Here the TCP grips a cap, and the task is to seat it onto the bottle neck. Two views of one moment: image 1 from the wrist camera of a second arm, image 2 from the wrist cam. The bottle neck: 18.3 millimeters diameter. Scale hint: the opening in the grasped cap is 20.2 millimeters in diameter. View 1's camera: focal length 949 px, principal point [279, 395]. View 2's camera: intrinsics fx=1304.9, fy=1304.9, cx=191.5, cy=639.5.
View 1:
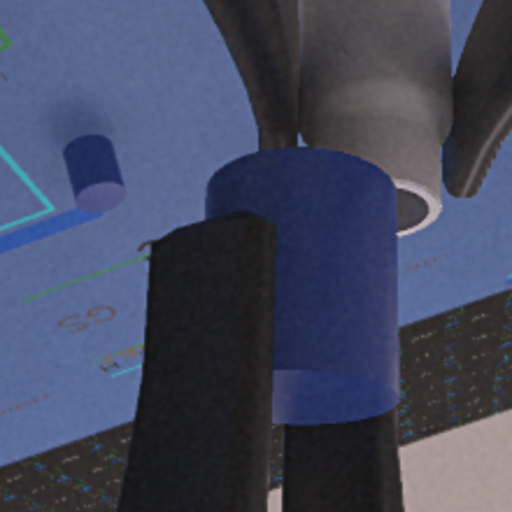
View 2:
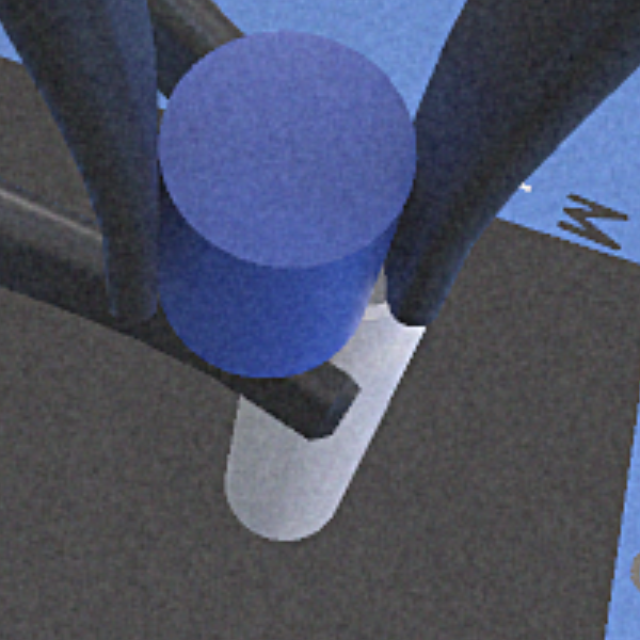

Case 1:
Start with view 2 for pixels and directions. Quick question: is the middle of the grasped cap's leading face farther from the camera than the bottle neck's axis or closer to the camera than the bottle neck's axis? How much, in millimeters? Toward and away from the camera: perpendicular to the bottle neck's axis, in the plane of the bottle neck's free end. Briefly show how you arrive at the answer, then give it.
View 2: leading end at [263, 278], bottle neck at [361, 247]
View 1: leading end at [300, 195], bottle neck at [375, 212]
Let g be the gap along the axis, d the offset away from view 2's camera, and s the offset to the right in view 2
s ≈ -10.3 mm
In view 2 it looks -6.6 mm out along the axis: 0.48 g + 0.88 d + 0.06 s = -6.6
In view 1 it looks -2.4 mm out along the axis: 0.89 g - 0.1 d + 0.44 s = -2.4
Solving: g = 1.5 mm, d = -7.6 mm
Final answer: closer, 7.6 mm

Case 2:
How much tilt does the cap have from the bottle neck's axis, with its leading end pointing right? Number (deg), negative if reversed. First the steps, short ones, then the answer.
Leading end at [263, 278]
20 mm back along its center line: [280, 190]
If it were straight, that would be at [280, 190]
The difference has a component of 0.0 px right
At about 9.72 px/mm, that's 0.0 / 9.72 = 0.0 mm
Its rear end leans asin(0.0 / 20) = 0° that way
Final answer: 0

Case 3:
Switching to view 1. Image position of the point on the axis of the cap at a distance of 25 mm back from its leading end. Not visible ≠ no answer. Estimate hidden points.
[297, 376]

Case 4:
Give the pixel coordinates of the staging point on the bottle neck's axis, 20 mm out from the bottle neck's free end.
[375, 347]

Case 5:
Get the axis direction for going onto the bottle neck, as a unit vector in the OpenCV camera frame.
[0.02, -0.96, 0.27]

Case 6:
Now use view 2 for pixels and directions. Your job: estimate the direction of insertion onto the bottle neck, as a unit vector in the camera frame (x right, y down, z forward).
[-0.03, 0.18, 0.98]

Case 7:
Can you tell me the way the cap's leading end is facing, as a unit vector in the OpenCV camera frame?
[-0.03, 0.18, 0.98]

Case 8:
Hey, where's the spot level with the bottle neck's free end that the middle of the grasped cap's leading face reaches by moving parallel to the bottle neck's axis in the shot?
[262, 284]

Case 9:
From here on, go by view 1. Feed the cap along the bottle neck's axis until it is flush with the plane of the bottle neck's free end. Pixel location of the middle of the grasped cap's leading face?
[301, 185]

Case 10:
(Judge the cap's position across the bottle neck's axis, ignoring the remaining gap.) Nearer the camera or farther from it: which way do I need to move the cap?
Farther from it.
